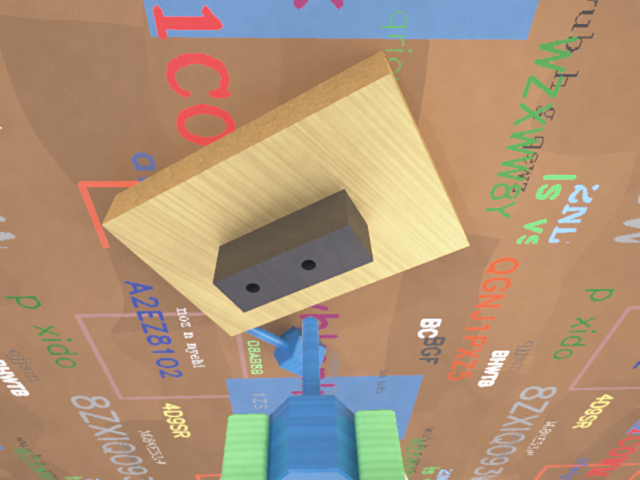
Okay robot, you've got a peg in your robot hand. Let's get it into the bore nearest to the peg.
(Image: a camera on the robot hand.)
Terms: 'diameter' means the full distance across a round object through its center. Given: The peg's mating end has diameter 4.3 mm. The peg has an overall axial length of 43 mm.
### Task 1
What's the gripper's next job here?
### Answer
It's lined up and straight, so slide it straight in.
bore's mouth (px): [308, 265]
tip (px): [310, 319]
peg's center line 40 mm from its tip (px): [312, 473]
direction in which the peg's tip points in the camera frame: [-0.03, -0.67, 0.74]
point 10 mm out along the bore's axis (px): [309, 289]
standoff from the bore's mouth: 20.7 mm
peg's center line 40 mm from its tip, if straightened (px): [313, 473]
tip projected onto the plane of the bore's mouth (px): [309, 265]
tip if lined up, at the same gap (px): [309, 319]
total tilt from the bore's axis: 0°
